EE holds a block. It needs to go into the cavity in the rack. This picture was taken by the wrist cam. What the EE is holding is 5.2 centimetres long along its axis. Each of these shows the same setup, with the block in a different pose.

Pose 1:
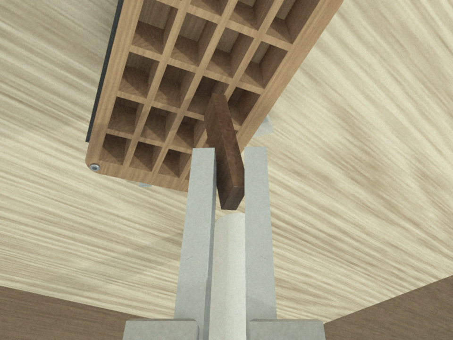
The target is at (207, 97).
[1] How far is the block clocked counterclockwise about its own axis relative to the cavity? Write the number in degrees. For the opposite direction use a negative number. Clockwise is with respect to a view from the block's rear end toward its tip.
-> +6

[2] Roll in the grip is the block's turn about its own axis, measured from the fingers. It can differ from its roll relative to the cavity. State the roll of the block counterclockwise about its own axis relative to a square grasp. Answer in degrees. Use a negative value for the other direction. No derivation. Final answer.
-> -22
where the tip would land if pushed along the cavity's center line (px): (214, 105)
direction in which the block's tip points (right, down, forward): [-0.16, -0.75, 0.64]

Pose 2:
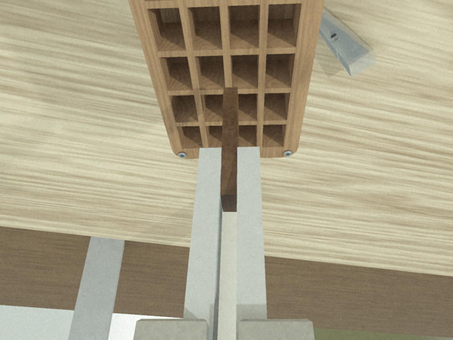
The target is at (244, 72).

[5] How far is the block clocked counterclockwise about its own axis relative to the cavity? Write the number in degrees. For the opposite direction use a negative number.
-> +1

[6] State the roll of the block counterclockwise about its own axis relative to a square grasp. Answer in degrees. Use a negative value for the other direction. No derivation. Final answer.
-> 0
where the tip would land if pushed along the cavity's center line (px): (231, 79)
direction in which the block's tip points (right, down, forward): [0.02, -0.84, 0.54]

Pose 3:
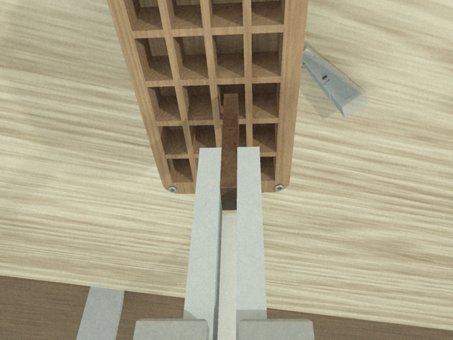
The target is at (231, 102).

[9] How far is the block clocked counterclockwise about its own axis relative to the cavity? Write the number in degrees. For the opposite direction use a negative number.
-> 0

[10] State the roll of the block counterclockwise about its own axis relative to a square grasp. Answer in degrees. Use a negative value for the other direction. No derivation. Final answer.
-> 0
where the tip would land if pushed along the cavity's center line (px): (231, 102)
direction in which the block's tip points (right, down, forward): [0.02, -0.76, 0.65]

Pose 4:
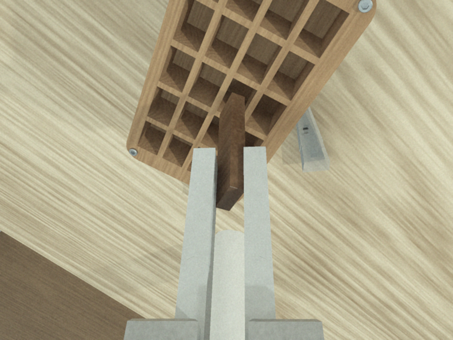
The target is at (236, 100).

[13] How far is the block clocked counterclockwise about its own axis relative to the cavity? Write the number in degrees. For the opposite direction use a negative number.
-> -1

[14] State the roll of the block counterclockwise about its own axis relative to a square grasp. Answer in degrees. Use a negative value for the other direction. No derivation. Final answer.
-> -27
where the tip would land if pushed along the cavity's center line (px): (235, 97)
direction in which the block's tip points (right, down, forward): [0.02, -0.76, 0.65]

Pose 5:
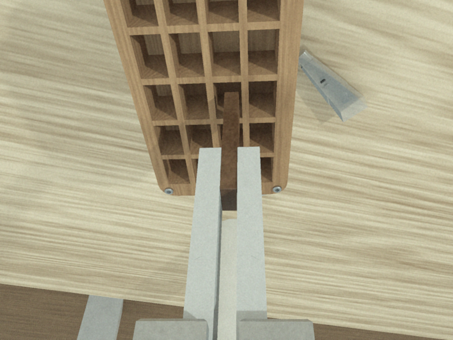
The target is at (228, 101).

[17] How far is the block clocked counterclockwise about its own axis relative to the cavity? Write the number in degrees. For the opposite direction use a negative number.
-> 0

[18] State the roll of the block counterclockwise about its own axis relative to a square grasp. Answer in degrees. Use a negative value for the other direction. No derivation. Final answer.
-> 0
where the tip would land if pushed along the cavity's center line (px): (232, 101)
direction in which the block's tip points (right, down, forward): [0.03, -0.78, 0.63]

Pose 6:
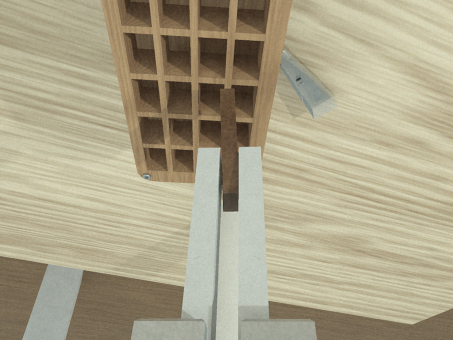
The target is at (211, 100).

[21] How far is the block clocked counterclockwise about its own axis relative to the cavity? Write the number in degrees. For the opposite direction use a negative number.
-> +3

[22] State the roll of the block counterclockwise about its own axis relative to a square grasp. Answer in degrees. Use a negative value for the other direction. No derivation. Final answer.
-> -4
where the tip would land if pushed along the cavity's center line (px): (227, 84)
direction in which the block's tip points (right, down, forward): [-0.03, -0.82, 0.57]
